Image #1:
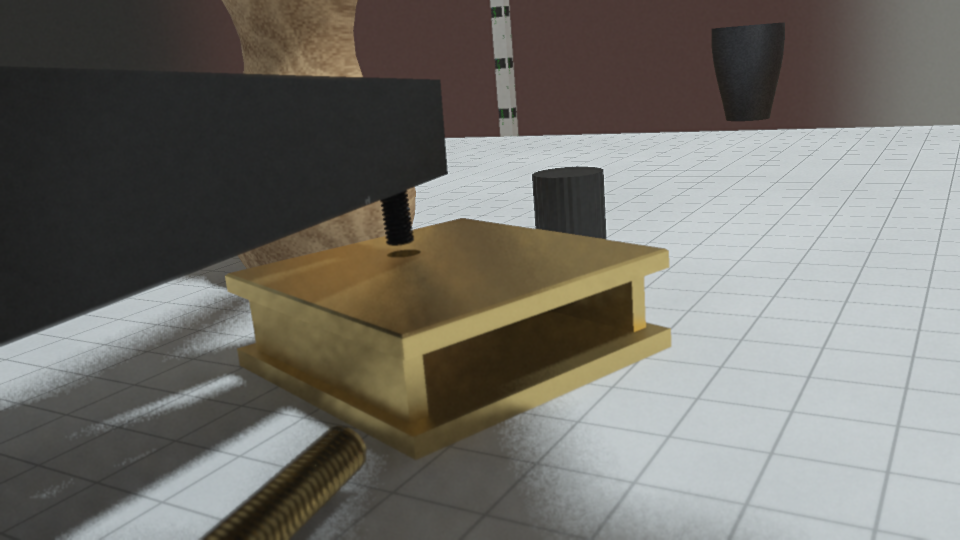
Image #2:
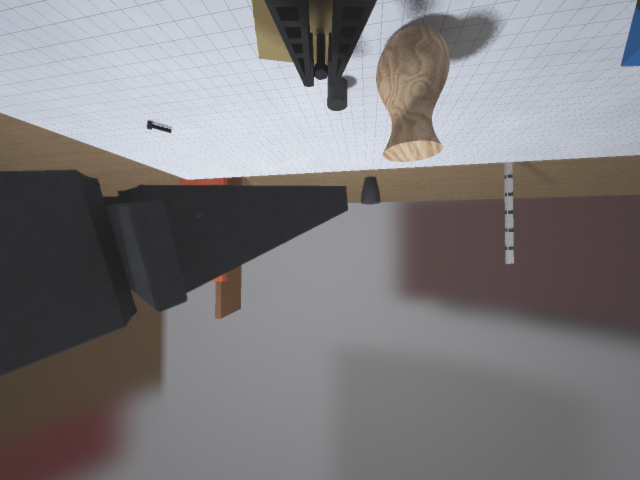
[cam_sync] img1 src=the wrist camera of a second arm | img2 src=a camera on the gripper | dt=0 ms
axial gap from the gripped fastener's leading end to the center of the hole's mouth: 1.9 mm
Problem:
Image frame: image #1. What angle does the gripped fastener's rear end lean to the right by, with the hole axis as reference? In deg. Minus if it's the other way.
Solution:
-2
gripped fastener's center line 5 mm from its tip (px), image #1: [396, 213]
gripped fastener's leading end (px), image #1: [400, 242]
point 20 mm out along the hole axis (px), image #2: [319, 67]
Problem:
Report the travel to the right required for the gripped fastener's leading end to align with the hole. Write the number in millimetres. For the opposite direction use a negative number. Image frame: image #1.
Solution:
0.4
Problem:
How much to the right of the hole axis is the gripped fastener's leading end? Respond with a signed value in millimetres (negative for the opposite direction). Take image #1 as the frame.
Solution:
-0.4
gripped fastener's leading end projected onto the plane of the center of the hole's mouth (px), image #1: [401, 252]
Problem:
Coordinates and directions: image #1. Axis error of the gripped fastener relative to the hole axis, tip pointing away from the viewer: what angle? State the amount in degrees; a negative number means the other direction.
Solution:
2
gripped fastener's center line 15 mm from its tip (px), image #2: [320, 61]
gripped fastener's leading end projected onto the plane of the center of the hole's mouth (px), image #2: [321, 32]
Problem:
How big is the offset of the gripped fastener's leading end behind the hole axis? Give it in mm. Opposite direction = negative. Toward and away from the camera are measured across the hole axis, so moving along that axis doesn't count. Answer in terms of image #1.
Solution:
0.6
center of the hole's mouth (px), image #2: [319, 32]
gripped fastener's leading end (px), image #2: [321, 36]
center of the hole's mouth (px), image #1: [403, 253]
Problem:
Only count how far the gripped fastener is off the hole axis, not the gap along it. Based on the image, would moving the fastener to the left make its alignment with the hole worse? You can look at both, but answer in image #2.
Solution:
No
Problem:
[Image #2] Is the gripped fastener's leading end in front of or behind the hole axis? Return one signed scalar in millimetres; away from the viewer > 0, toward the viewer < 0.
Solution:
0.1
